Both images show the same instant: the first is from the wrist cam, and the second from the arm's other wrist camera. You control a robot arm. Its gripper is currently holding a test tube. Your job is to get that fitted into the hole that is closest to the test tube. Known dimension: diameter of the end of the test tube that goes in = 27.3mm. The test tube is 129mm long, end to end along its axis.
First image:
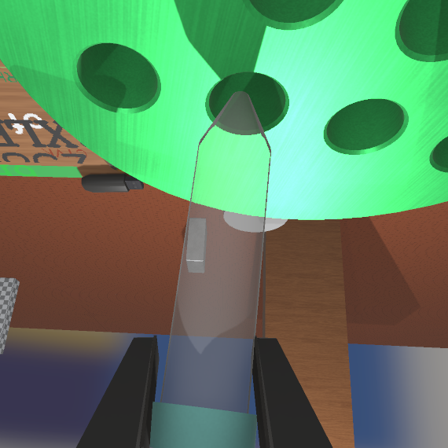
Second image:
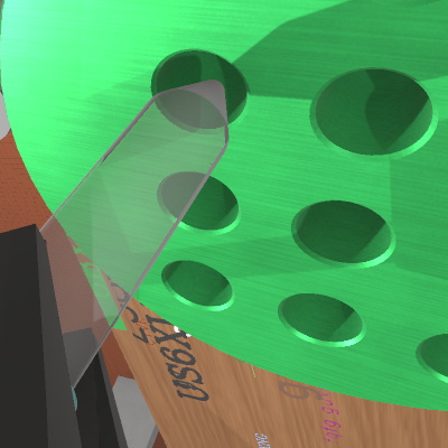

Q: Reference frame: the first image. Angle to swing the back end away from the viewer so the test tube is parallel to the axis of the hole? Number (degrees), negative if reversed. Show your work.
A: If it were straight, the test tube would be seen about 45° from end-on
It's seen about 49° from end-on
Its back end leans 49 - 45 = 4° away from the viewer, so its tip points toward the viewer
Answer: -4

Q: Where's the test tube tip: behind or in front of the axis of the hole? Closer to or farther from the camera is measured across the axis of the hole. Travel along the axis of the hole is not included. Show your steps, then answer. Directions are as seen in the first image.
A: The first image: tip at (240, 97), hole at (246, 106)
The second image: tip at (214, 88), hole at (198, 94)
Let g be the gap along the axis, d the offset away from the first image's camera, and s the offset to the right in the first image
s ≈ -2.5 mm
In the first image it looks -3.2 mm out along the axis: 0.72 g + 0.69 d + 0.01 s = -3.2
In the second image it looks 3.5 mm across the axis (right is positive): -0.79 d + 0.61 s = 3.5
Solving: g = 1.7 mm, d = -6.4 mm
Answer: in front

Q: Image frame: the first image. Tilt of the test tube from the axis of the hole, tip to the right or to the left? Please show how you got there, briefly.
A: Tip at (240, 97)
50 mm back along its center line: (227, 212)
If it were straight, that would be at (236, 208)
The difference has a component of 9.6 px to the left
At about 2.86 px/mm, that's 9.6 / 2.86 = 3.4 mm
Its back end leans asin(3.4 / 50) = 4° that way, so its tip points to the right
Answer: right

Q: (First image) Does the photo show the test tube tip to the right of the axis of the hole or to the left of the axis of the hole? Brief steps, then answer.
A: Tip at (240, 97), hole at (246, 106)
Gap along the axis ≈ 1.7 mm
Pushed straight in, it lands at (240, 94)
Its miss has a component of 6.3 px to the left
Scale that way ≈ 2.52 px/mm
Offset = 6.3 / 2.52 = 2.5 mm
Answer: left
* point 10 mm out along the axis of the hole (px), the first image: (246, 126)
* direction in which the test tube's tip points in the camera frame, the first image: [0.12, -0.95, 0.30]
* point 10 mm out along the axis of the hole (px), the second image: (189, 111)
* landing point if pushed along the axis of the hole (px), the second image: (215, 85)
